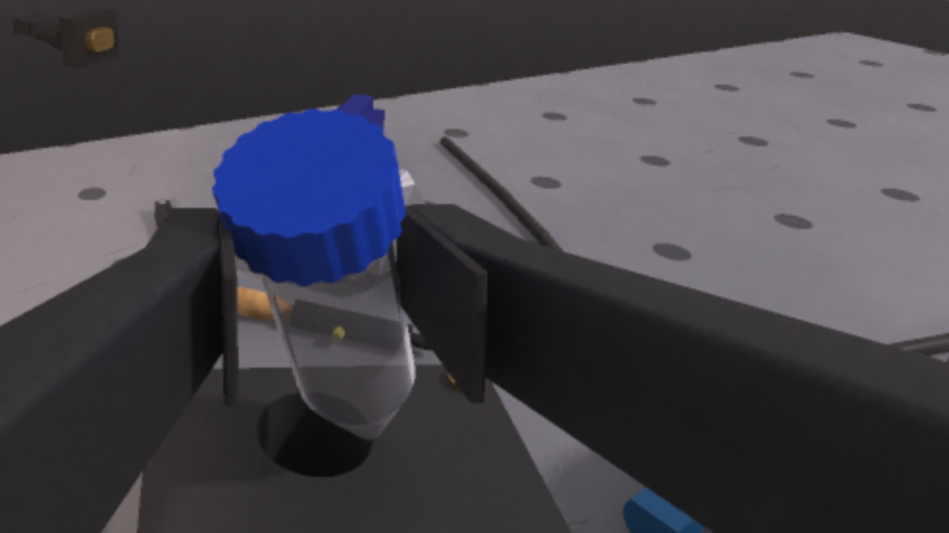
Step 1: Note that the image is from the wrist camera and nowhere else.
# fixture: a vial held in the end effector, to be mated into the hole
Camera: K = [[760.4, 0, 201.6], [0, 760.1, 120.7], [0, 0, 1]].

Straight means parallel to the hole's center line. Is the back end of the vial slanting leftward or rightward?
It slants leftward.

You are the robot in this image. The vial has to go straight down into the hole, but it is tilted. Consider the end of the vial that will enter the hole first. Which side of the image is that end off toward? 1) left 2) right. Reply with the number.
2

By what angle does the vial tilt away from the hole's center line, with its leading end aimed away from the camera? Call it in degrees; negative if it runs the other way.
19

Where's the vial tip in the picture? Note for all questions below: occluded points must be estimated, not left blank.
(368, 426)

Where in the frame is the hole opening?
(314, 431)

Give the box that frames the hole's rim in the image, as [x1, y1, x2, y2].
[256, 392, 372, 477]

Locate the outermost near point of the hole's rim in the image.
(309, 476)

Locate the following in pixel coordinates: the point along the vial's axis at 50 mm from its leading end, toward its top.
(320, 239)

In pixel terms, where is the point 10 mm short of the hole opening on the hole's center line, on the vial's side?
(316, 387)

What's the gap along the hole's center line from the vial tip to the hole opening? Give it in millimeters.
1 mm
